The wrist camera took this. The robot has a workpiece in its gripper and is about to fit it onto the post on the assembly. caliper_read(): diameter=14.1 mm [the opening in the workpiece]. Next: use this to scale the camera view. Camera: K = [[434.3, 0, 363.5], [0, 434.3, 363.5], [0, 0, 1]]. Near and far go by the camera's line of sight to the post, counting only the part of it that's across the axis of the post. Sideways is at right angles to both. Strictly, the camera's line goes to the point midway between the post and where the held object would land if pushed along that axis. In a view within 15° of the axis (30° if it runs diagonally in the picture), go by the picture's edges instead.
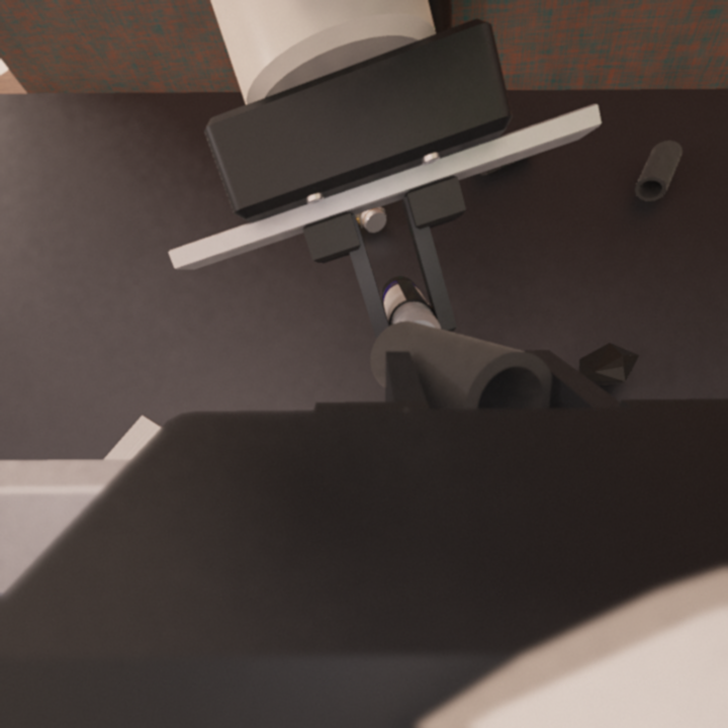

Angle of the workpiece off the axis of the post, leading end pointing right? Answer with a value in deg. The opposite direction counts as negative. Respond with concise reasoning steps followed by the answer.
Leading end at (403, 357)
30 mm back along its center line: (467, 386)
If it were straight, that would be at (416, 403)
The difference has a component of 54.2 px right
At about 5.01 px/mm, that's 54.2 / 5.01 = 10.8 mm
Its tail end leans asin(10.8 / 30) = 21° that way, so its leading end points left
=> -21
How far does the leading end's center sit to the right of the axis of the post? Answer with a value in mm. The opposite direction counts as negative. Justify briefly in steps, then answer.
Leading end at (403, 357), post at (420, 338)
Gap along the axis ≈ 9.2 mm
Pushed straight on, it lands at (400, 347)
Its miss has a component of 20.8 px left
Scale that way ≈ 3.53 px/mm
Offset = 20.8 / 3.53 = 5.9 mm
=> -5.9
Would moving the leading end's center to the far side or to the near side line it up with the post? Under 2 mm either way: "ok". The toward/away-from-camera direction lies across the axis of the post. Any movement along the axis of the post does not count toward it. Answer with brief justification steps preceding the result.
Leading end at (403, 357), post at (420, 338)
Gap along the axis ≈ 9.2 mm
Pushed straight on, it lands at (400, 347)
Its miss has a component of 1.4 px to the far side
Scale that way ≈ 3.35 px/mm
Offset = 1.4 / 3.35 = 0.4 mm
=> ok
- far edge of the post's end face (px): (425, 355)
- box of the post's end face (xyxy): [401, 320, 438, 356]
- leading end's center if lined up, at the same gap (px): (424, 348)
